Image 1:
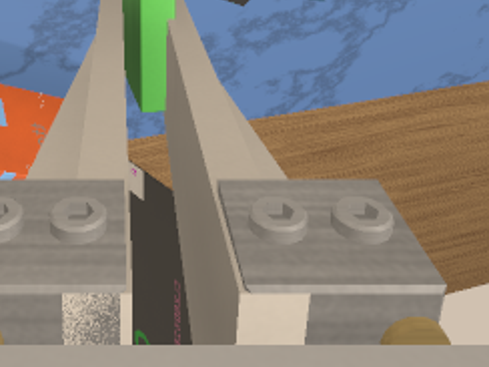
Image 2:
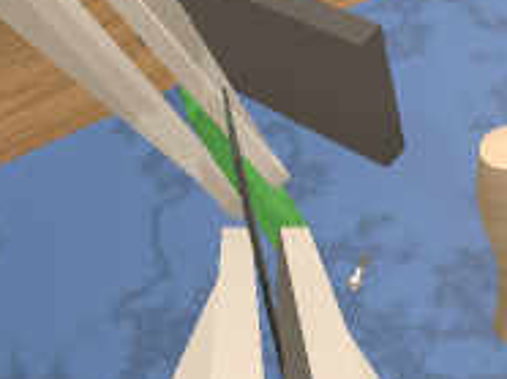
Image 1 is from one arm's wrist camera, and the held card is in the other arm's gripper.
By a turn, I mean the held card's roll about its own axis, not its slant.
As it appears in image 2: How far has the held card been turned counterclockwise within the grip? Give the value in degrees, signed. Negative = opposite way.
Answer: 13
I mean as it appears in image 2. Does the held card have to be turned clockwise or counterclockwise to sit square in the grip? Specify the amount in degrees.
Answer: 13° clockwise
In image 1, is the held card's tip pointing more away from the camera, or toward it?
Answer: Toward
